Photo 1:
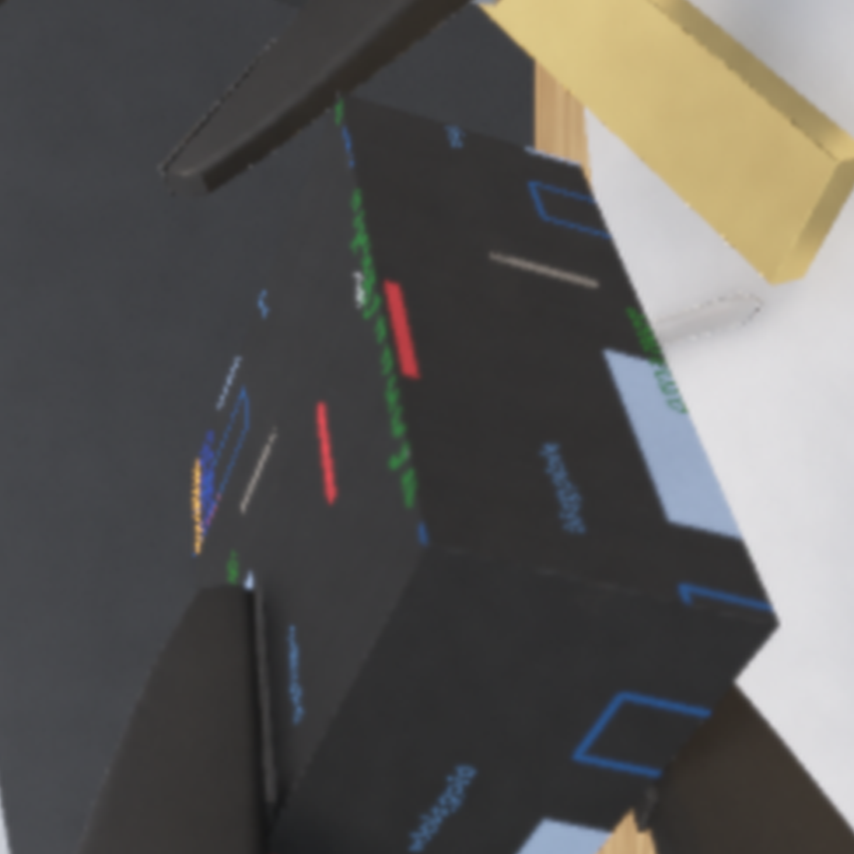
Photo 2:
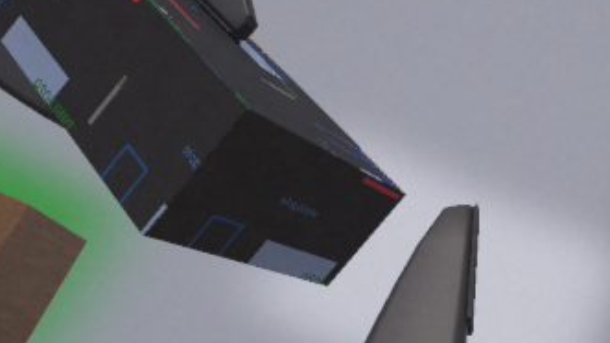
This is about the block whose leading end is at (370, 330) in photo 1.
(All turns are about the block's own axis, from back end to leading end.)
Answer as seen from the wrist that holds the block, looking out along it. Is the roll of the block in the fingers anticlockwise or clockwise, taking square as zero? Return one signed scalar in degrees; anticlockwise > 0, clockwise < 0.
-16
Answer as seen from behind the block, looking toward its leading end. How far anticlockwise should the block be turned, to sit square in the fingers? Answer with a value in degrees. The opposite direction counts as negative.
16
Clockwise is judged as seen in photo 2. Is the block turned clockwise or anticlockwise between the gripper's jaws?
Anticlockwise
